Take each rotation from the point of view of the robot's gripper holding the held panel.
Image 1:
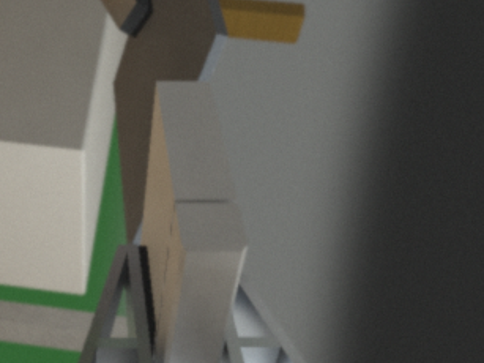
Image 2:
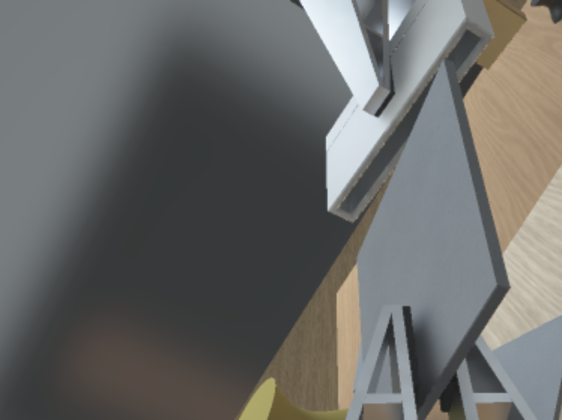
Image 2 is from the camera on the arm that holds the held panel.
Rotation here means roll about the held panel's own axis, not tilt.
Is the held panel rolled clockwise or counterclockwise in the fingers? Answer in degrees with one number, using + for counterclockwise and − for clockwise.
-17
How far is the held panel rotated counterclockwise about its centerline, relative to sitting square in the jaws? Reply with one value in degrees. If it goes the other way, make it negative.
-17
